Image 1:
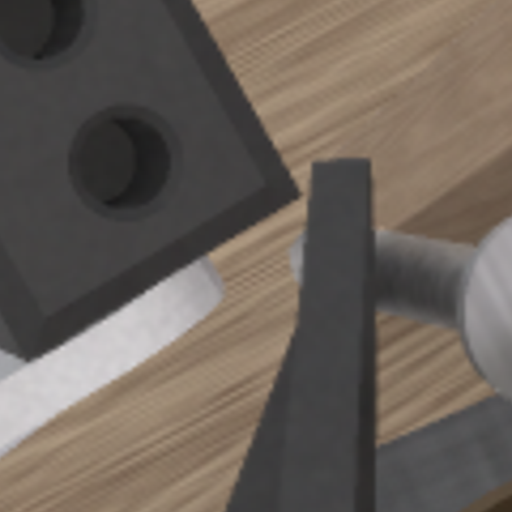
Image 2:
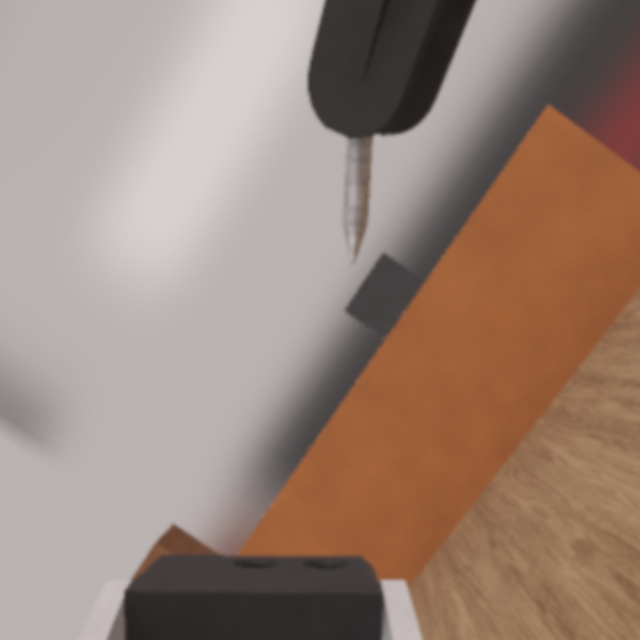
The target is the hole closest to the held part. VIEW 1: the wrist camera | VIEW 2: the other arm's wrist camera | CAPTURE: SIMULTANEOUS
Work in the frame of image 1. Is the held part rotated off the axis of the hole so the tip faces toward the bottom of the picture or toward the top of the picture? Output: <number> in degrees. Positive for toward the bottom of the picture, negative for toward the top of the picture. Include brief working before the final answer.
Tip at [294, 251]
30 mm back along its center line: [481, 292]
If it were straight, that would be at [447, 277]
The difference has a component of 15.0 px toward the bottom of the picture
At about 21.81 px/mm, that's 15.0 / 21.81 = 0.7 mm
Its rear end leans asin(0.7 / 30) = 1° that way, so its tip points toward the top of the picture
Answer: -1

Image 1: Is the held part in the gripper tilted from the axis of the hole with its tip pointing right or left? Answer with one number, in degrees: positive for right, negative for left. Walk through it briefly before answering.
Tip at [294, 251]
30 mm back along its center line: [481, 292]
If it were straight, that would be at [447, 277]
The difference has a component of 34.8 px right
At about 20.9 px/mm, that's 34.8 / 20.9 = 1.7 mm
Its rear end leans asin(1.7 / 30) = 3° that way, so its tip points left
Answer: -3

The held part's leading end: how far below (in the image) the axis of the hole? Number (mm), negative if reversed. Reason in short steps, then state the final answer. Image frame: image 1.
Tip at [294, 251], hole at [126, 162]
Gap along the axis ≈ 48.4 mm
Pushed straight in, it lands at [129, 223]
Its miss has a component of 60.8 px toward the bottom of the picture
Scale that way ≈ 14.57 px/mm
Offset = 60.8 / 14.57 = 4.2 mm
Answer: 4.2
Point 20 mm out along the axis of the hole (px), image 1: [185, 167]
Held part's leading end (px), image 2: [352, 263]
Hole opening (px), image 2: [326, 563]
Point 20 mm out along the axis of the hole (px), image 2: [327, 445]
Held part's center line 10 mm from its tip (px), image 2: [356, 197]
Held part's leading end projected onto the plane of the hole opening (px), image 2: [348, 566]

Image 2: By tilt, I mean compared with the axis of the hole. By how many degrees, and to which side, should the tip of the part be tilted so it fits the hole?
3° to the right

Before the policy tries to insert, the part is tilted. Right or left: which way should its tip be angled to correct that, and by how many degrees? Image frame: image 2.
Right, 3 degrees
